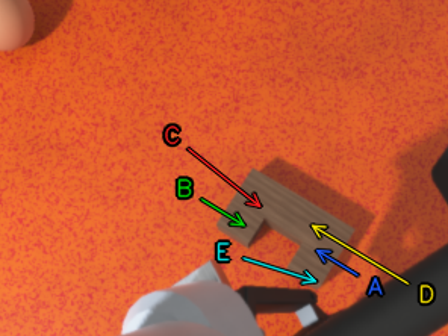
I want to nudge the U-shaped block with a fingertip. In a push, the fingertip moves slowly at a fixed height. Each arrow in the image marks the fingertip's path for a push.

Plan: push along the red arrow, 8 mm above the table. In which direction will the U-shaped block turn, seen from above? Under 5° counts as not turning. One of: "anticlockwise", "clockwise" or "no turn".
no turn
